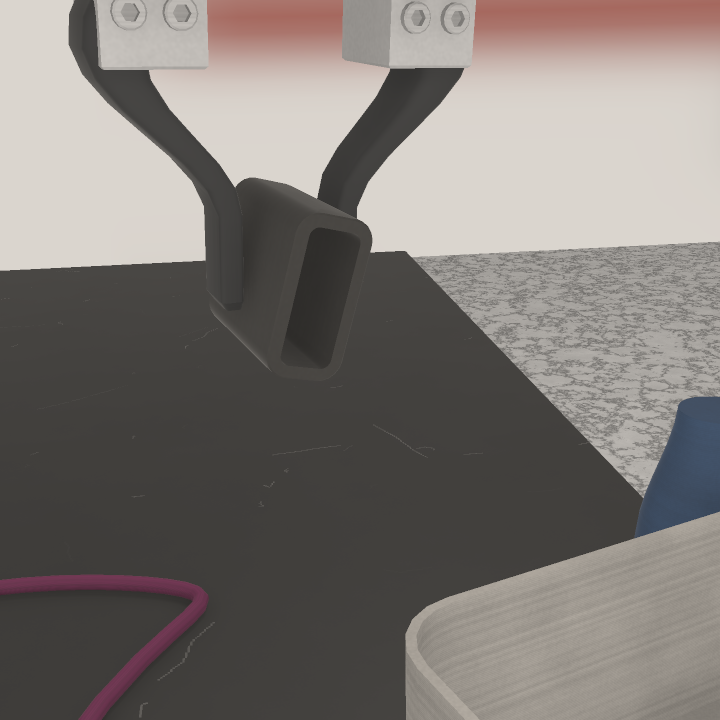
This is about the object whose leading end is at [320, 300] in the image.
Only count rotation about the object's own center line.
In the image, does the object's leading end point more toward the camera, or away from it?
toward
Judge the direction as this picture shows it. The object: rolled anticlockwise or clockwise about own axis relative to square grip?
clockwise
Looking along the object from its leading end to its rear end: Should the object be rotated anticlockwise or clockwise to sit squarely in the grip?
anticlockwise
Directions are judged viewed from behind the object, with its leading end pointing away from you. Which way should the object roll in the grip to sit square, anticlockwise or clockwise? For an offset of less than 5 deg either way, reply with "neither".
clockwise
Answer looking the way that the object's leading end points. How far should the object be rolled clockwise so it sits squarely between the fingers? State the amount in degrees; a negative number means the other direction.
14
